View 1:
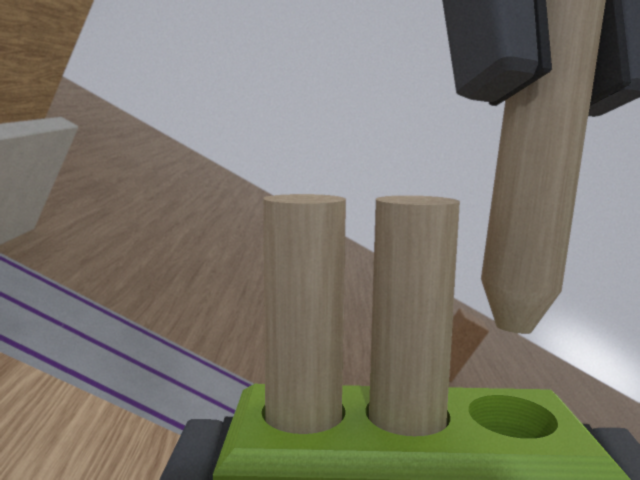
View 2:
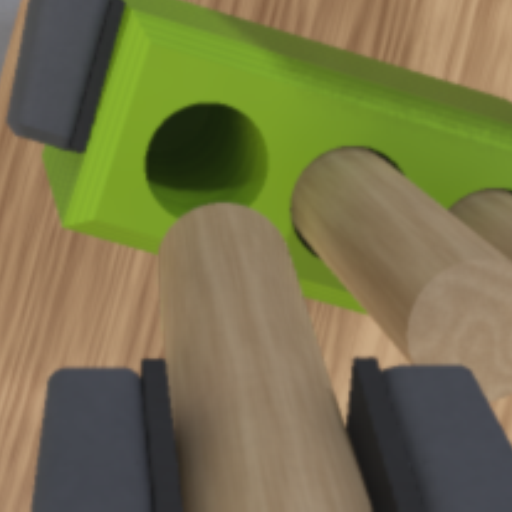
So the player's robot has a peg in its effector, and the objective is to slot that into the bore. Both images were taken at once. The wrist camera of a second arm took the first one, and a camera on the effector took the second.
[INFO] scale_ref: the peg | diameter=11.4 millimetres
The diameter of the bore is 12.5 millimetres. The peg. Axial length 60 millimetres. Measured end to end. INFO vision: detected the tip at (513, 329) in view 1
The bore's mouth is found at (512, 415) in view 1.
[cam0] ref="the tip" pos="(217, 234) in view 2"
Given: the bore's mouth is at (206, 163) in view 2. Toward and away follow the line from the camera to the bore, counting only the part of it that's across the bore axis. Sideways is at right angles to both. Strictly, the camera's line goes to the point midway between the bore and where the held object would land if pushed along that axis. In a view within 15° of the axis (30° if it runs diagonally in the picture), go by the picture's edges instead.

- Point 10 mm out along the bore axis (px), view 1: (517, 351)
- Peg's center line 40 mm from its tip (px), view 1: (552, 58)
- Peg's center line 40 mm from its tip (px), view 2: (268, 496)
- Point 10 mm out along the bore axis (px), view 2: (228, 193)
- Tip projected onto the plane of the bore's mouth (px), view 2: (191, 195)
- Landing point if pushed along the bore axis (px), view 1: (507, 403)
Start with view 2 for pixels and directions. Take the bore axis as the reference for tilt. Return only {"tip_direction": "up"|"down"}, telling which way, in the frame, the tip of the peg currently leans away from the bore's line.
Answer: {"tip_direction": "up"}
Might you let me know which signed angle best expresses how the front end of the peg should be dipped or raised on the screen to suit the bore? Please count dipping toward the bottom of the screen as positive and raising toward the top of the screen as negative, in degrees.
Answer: +4.5°
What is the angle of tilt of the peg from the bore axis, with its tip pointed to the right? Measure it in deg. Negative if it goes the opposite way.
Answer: 7.4
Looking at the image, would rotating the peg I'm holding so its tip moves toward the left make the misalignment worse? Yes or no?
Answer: No
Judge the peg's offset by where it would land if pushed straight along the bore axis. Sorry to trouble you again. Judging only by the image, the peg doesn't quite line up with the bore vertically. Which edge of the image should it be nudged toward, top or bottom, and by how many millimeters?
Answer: Top, 3.2 mm
